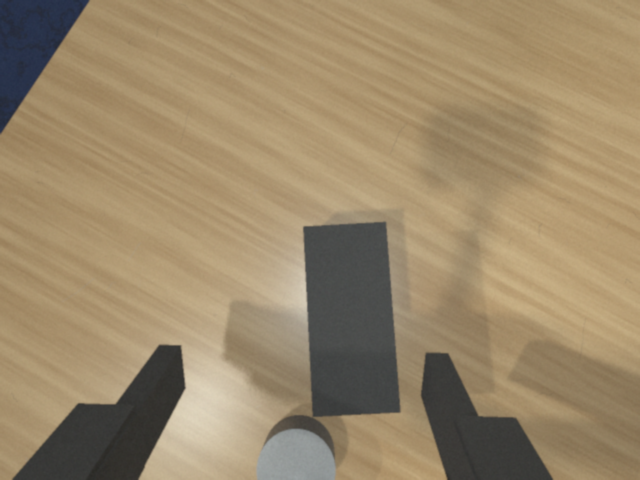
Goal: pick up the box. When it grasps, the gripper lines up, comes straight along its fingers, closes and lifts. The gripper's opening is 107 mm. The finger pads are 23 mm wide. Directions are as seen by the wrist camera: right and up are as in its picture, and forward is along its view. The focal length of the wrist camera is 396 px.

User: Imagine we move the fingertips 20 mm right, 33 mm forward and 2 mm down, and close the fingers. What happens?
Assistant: It's held firmly, and lifts cleanly.
